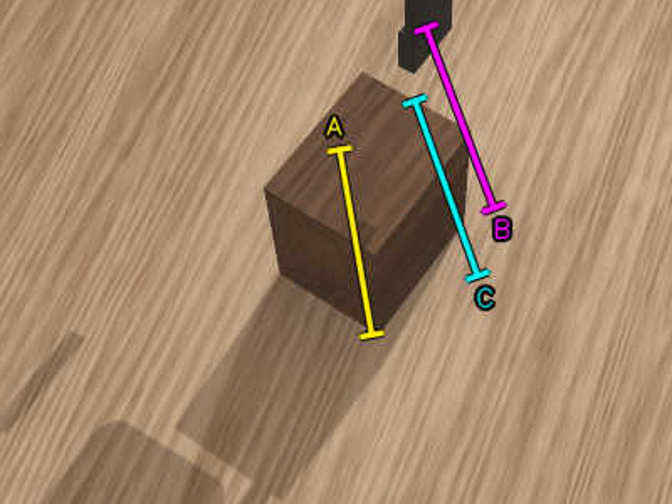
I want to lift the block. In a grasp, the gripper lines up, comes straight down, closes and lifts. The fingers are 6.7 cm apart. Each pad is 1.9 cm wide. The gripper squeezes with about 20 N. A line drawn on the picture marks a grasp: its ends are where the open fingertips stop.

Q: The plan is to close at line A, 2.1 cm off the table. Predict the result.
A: A finger hits the block on the way in.
